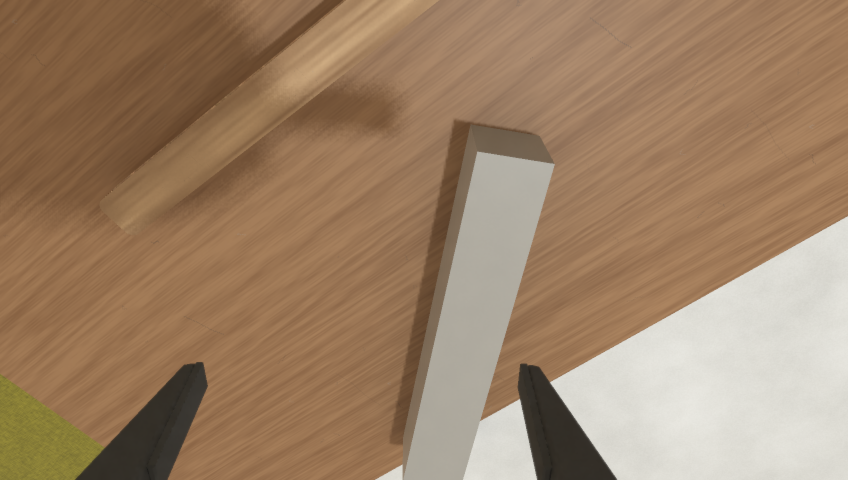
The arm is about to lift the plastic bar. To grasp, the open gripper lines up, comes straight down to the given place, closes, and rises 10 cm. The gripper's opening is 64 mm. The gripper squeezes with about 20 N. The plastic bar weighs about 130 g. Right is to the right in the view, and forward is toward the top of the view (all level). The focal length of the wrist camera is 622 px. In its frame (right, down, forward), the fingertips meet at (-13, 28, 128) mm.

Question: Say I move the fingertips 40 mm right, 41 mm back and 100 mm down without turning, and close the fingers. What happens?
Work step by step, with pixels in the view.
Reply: Open fingertips: (409, 280) and (578, 281)
Their height above the table: 37 mm
Way in: clear.
Between the pads: nothing. They close 7 mm short of it.
Answer: The fingers miss it, and close on air.

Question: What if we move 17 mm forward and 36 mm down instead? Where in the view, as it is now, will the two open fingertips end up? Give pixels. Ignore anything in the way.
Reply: (237, 220) and (502, 222)

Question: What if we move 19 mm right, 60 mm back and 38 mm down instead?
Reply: (337, 442) and (546, 443)

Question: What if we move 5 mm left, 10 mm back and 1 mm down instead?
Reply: (194, 408) and (493, 409)

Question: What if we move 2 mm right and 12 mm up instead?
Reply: (197, 417) and (538, 418)

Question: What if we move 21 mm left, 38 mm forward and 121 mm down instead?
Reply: (231, 55) and (416, 57)
